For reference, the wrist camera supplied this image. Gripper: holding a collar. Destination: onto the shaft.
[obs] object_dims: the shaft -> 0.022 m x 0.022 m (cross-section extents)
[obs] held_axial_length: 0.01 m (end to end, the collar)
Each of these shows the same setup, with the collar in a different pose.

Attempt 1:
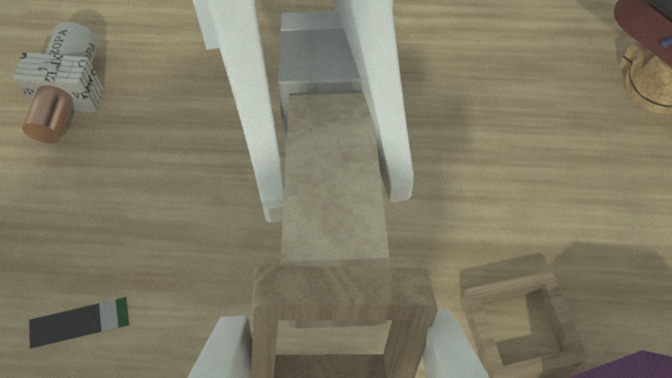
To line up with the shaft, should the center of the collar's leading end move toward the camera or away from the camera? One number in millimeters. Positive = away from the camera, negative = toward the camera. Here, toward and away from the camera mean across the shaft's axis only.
-2
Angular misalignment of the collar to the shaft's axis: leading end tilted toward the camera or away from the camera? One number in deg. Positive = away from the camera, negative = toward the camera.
0
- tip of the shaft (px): (336, 301)
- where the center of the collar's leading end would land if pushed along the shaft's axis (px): (333, 306)
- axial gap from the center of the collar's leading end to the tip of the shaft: 3 mm

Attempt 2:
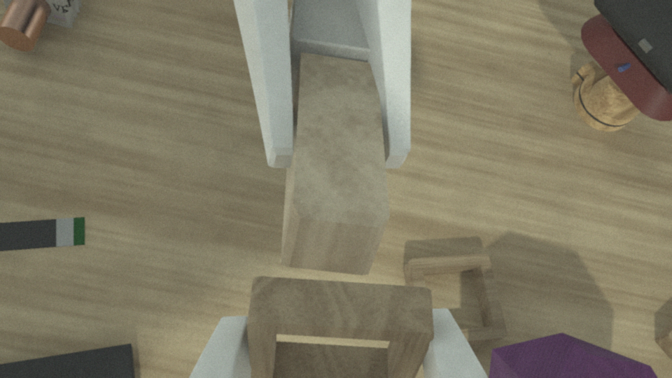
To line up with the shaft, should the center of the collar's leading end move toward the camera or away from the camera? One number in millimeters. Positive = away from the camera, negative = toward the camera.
2
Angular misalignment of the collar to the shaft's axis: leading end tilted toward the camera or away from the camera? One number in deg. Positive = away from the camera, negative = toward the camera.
-8
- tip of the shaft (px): (333, 248)
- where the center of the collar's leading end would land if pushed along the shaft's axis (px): (335, 243)
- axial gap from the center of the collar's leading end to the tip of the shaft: 21 mm

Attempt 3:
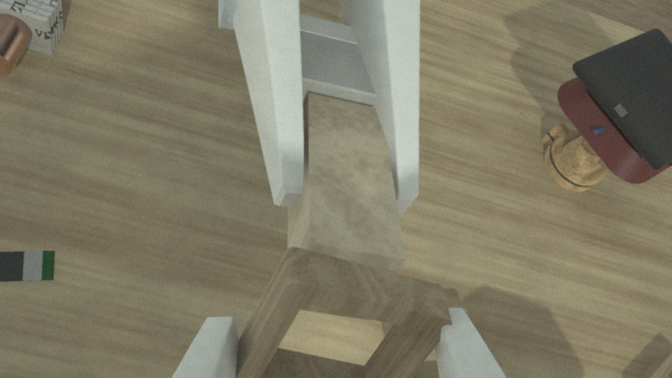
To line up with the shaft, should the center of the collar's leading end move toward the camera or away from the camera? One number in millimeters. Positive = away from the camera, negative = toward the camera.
4
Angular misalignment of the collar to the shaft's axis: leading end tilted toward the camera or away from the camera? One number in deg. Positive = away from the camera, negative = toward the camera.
2
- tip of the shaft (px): (344, 290)
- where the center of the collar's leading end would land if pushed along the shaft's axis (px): (333, 278)
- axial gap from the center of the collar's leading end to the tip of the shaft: 11 mm

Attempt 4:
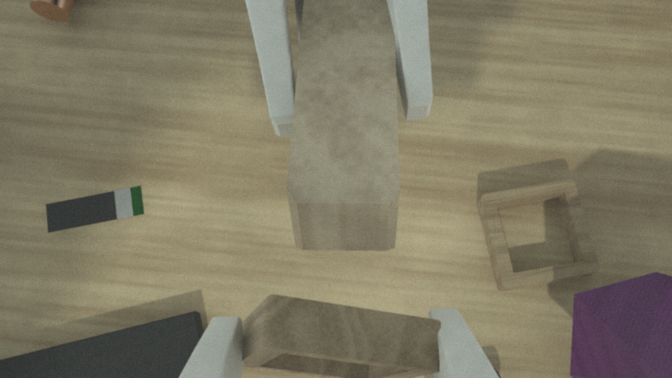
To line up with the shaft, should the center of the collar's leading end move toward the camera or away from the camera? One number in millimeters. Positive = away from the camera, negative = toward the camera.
-13
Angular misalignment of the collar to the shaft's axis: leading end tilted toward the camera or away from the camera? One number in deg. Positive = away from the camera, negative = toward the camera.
-14
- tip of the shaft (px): (343, 228)
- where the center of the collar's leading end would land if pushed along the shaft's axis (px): (336, 258)
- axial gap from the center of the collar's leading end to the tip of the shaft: 15 mm

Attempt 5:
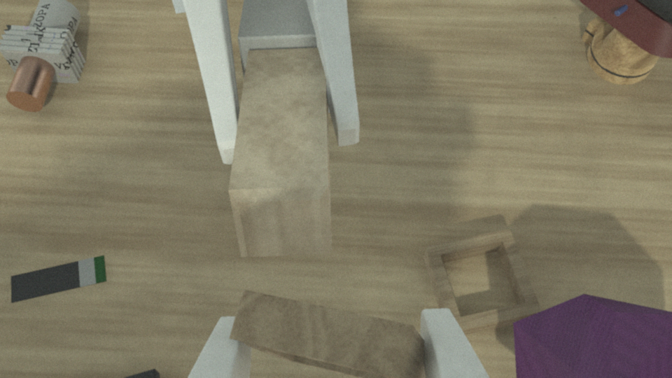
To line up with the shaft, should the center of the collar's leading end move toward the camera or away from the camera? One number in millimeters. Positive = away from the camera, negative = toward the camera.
-4
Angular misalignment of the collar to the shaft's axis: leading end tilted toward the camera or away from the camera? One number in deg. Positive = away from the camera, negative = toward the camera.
-30
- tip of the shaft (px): (282, 229)
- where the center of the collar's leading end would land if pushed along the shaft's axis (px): (340, 240)
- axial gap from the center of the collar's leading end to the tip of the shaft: 23 mm

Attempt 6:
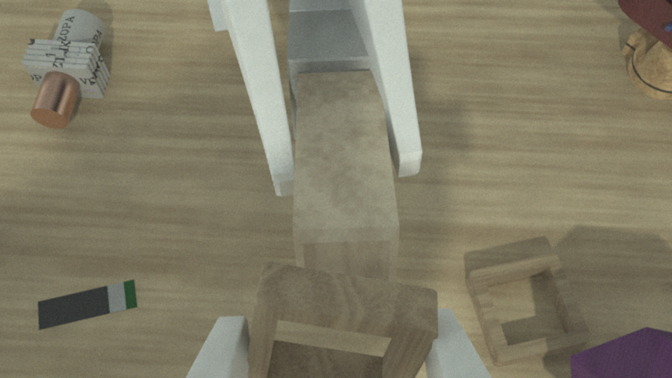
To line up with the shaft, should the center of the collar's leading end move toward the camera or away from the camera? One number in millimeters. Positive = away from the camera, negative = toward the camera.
-5
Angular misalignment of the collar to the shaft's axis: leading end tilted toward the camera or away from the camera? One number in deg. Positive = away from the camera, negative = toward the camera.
-5
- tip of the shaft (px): (347, 270)
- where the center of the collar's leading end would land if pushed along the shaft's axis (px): (336, 284)
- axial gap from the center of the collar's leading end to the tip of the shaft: 9 mm

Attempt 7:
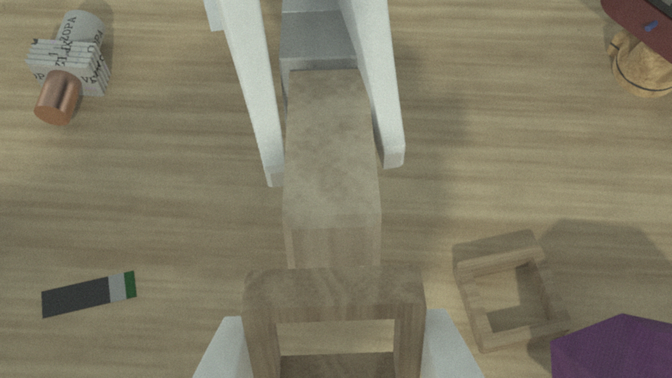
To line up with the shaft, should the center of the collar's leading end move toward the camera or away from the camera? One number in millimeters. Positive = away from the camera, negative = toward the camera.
0
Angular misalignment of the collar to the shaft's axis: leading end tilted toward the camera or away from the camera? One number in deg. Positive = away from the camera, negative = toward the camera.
0
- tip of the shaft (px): (333, 255)
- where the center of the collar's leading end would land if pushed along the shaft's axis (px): (333, 255)
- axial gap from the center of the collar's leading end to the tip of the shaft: 18 mm

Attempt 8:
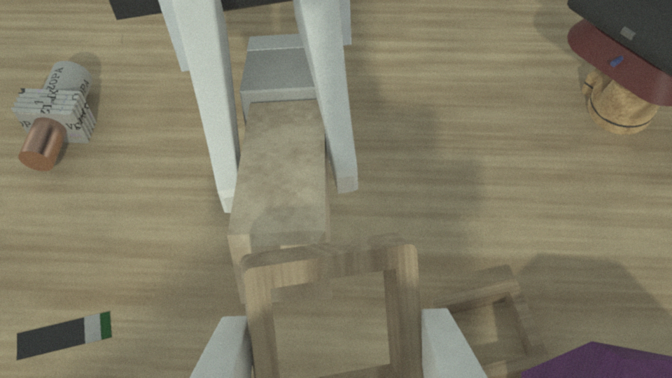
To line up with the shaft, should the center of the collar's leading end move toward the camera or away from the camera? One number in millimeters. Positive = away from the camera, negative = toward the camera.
2
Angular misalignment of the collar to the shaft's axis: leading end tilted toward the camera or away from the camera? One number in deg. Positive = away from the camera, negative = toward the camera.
26
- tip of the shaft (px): (280, 274)
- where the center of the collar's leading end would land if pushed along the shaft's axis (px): (328, 268)
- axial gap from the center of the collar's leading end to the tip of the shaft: 15 mm
